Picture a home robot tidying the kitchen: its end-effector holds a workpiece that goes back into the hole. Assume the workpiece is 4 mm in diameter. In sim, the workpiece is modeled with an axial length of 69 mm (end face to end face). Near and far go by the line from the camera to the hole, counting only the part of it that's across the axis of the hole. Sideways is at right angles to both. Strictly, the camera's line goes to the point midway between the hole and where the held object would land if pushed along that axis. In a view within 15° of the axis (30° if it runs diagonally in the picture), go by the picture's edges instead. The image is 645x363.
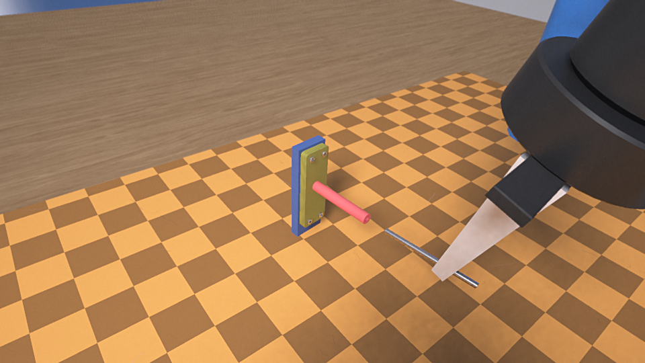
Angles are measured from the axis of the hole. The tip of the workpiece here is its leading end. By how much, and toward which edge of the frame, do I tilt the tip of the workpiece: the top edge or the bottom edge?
2.0° toward the top edge
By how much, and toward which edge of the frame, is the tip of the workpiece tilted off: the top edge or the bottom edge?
2.0° toward the bottom edge
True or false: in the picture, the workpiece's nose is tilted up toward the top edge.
False
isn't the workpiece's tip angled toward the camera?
yes
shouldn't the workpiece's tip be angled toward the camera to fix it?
no
